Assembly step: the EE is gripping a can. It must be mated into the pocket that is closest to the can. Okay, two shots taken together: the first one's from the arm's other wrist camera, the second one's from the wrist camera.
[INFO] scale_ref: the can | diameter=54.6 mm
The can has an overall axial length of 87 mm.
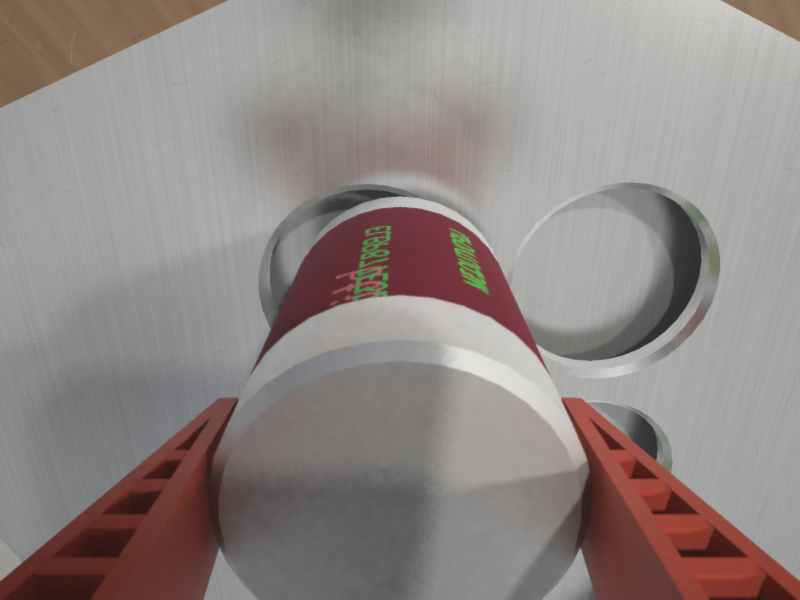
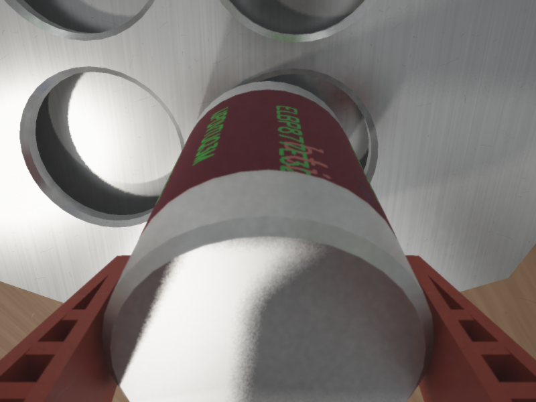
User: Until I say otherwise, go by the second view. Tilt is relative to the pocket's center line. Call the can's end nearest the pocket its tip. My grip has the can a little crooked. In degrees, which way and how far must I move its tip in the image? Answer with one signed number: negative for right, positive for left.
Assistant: -2°
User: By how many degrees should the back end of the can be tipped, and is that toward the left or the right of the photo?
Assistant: 2°, toward the left.
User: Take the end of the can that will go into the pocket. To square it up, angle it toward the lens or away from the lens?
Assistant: Away from the lens
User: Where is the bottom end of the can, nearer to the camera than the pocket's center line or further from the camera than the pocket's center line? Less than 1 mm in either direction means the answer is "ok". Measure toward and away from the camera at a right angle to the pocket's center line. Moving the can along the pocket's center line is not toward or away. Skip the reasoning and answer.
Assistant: ok
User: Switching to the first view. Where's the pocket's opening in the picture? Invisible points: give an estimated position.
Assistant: [368, 290]
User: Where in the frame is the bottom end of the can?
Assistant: [400, 295]
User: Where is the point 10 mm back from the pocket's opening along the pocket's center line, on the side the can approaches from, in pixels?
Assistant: [368, 307]
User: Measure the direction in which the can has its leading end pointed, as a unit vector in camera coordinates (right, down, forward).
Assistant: [0.00, -0.37, 0.93]
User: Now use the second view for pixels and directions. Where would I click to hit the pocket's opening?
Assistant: [292, 156]
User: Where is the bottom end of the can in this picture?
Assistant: [267, 160]
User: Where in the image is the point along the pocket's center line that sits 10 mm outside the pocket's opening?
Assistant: [292, 165]
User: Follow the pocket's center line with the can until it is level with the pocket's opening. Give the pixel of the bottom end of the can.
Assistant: [268, 156]
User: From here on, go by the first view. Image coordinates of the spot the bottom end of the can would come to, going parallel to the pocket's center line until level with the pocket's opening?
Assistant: [399, 289]
